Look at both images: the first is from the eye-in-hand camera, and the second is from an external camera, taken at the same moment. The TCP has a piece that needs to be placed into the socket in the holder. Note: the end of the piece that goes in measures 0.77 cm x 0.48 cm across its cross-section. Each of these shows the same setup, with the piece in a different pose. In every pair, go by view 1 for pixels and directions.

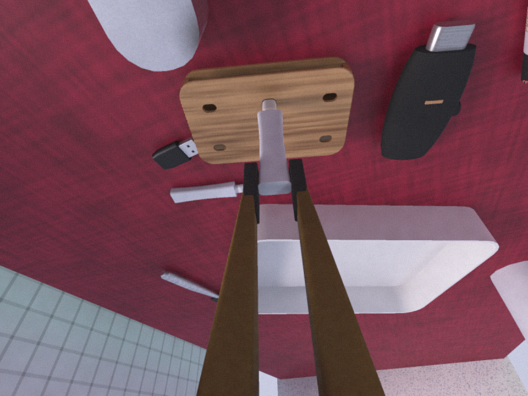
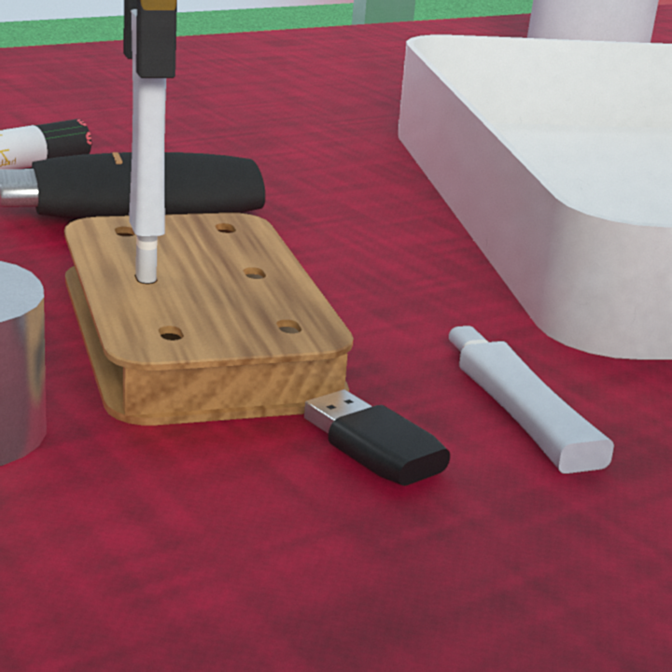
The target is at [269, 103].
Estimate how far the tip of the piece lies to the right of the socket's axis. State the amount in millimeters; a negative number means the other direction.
0.0

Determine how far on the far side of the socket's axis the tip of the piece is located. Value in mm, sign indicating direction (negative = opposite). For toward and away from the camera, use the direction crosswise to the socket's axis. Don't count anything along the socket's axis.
0.0

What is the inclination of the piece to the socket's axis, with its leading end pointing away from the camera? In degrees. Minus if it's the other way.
0

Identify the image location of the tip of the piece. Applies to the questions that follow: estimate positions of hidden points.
[269, 103]

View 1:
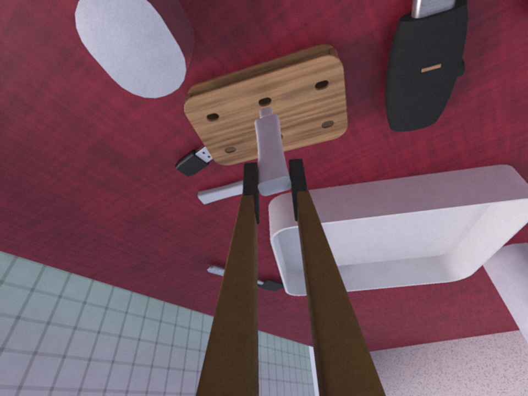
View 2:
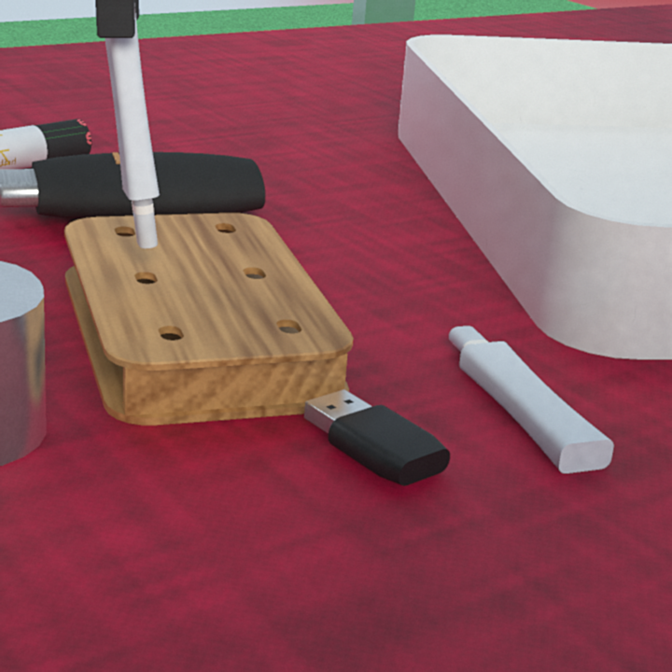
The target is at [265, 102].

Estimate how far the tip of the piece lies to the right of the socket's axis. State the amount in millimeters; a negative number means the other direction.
0.1

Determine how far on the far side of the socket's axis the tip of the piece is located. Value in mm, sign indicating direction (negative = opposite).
0.2

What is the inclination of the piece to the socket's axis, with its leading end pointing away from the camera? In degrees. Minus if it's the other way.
8

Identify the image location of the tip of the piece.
[265, 111]

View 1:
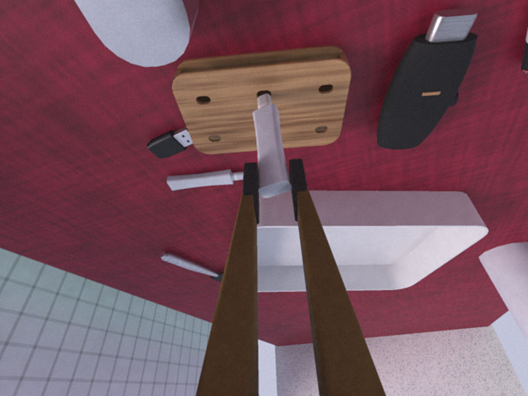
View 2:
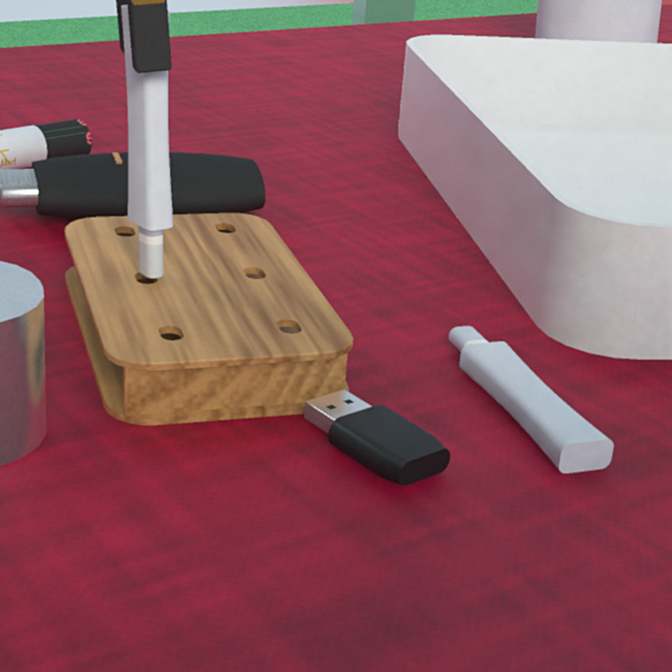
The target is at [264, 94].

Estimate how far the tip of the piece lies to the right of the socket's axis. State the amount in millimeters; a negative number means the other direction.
-0.1

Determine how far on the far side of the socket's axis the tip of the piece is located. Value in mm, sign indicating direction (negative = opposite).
1.4

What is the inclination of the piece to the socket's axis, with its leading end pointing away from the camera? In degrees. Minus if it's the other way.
2

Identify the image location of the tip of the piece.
[264, 98]

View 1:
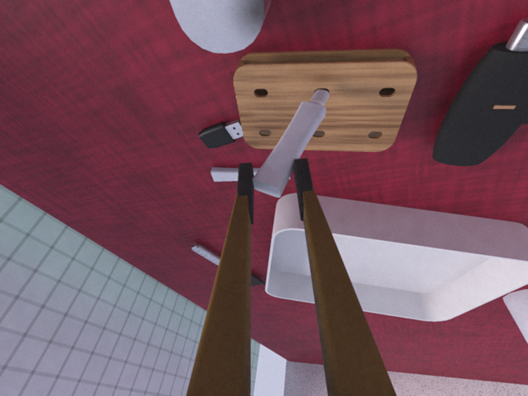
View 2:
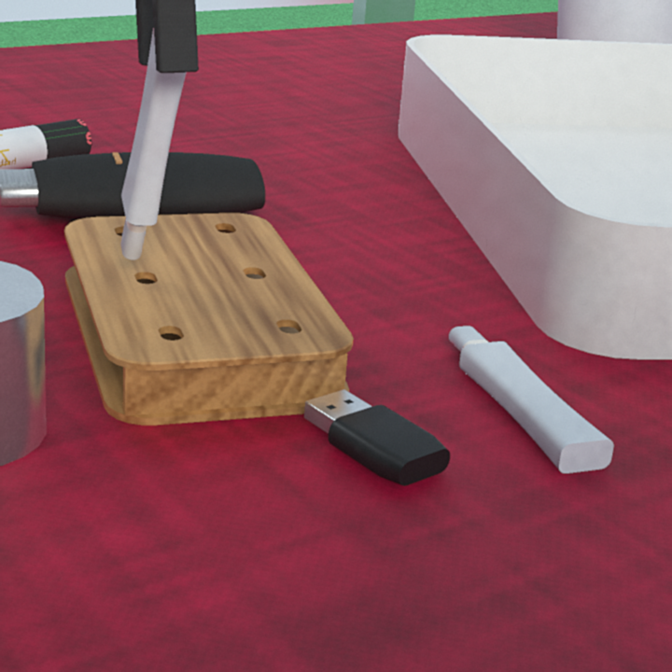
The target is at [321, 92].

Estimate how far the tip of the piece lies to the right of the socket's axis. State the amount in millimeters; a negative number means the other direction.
0.5

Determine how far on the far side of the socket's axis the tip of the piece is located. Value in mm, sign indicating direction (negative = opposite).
-4.0

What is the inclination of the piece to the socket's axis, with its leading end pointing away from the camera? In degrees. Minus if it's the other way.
-4

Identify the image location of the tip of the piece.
[322, 93]

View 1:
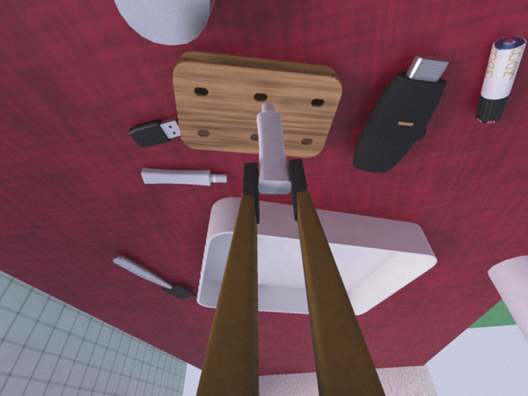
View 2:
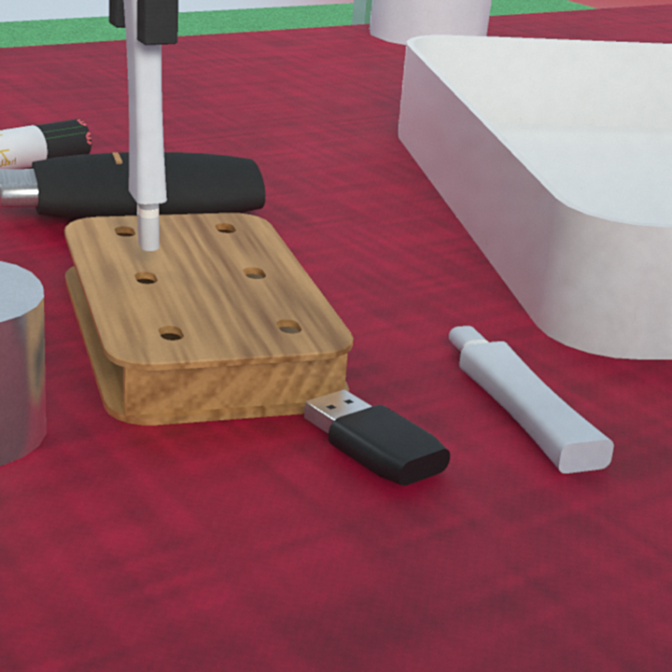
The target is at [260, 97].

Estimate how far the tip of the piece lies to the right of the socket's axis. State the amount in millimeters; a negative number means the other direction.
4.2

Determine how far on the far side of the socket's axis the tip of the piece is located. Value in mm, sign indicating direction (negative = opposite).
2.1

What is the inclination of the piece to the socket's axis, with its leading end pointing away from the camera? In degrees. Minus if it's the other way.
2

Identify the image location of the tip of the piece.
[268, 106]

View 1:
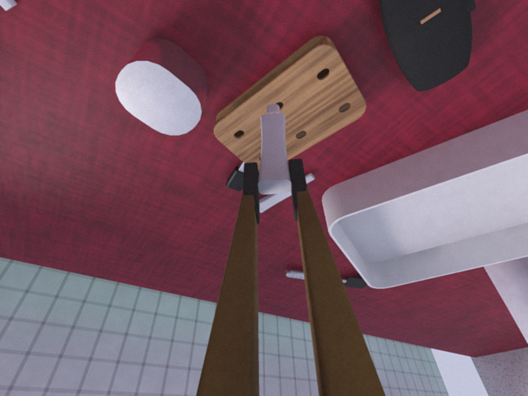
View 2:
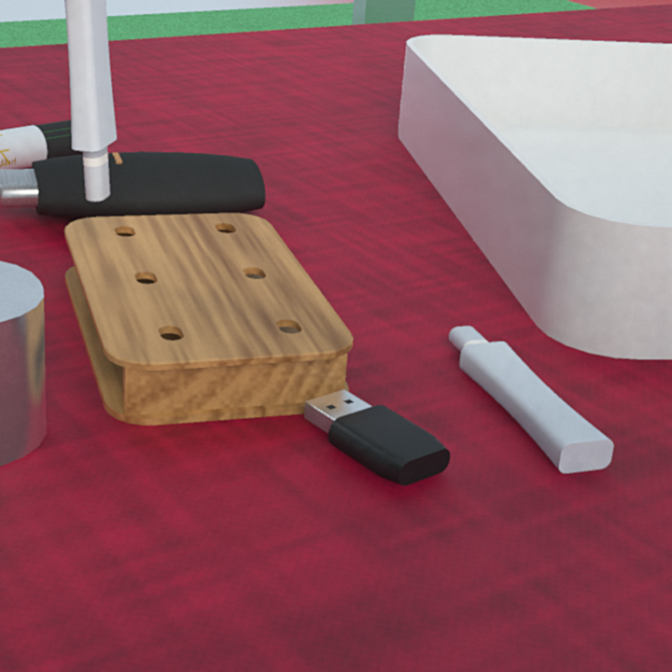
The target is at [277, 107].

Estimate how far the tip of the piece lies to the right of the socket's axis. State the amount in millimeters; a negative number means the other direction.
-3.1

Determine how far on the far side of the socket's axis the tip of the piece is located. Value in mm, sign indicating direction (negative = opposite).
-12.0

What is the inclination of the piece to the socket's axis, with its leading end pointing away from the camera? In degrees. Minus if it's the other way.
3

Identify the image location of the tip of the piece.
[272, 107]
